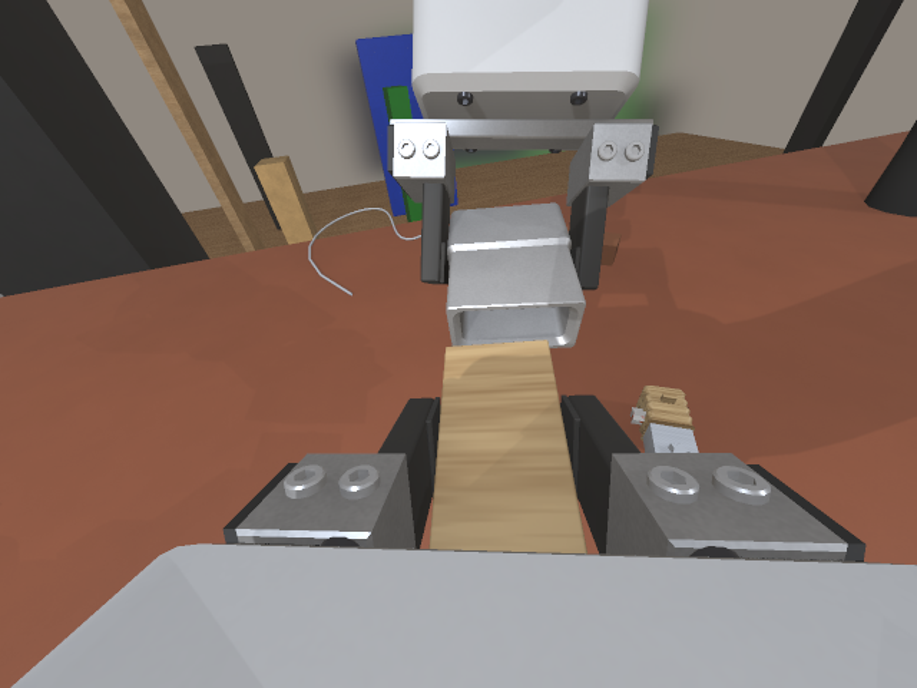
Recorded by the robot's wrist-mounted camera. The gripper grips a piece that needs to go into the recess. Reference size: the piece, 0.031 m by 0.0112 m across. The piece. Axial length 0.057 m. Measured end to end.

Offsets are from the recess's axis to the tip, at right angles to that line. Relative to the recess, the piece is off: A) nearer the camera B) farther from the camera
B
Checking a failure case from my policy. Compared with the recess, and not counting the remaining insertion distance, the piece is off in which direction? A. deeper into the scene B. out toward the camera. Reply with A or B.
A
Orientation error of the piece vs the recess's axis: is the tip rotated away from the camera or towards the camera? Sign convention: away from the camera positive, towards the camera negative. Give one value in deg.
0
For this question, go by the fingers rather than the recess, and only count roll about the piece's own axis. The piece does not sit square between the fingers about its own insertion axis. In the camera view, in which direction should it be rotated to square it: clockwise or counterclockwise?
Clockwise
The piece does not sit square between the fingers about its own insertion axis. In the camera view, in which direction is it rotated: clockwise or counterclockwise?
Counterclockwise
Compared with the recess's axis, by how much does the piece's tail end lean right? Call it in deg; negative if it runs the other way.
0
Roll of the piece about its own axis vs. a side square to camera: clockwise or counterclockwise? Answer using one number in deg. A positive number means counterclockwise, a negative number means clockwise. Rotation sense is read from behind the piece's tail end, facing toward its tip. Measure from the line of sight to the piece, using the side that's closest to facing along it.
+2
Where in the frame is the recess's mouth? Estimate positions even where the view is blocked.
(513, 329)
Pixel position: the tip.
(496, 354)
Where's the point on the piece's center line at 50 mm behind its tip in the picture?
(505, 536)
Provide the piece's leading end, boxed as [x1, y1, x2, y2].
[445, 339, 548, 367]
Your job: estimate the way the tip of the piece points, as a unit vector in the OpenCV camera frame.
[0.04, -0.76, 0.64]
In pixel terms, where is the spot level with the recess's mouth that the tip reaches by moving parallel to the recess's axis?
(496, 339)
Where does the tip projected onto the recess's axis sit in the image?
(515, 344)
